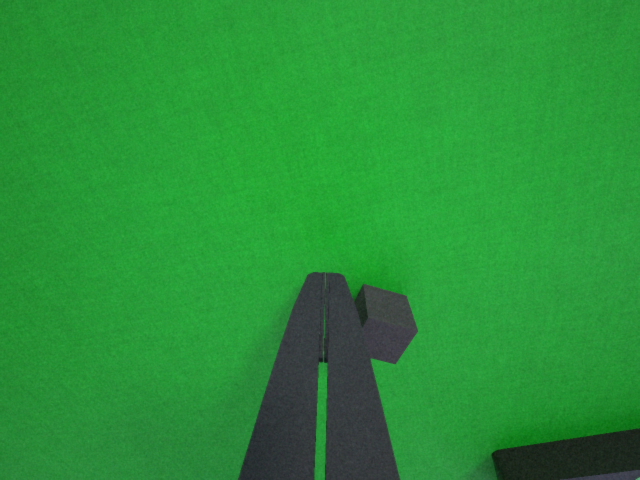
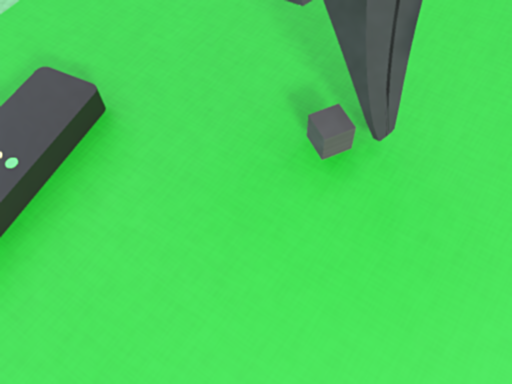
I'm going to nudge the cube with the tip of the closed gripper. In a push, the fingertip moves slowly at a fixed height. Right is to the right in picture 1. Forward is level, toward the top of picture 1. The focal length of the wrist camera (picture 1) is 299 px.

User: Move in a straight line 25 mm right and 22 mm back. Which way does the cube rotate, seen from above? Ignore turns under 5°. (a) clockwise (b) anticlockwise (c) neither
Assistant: a

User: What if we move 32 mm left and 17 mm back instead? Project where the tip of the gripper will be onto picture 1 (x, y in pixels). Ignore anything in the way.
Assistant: [252, 305]
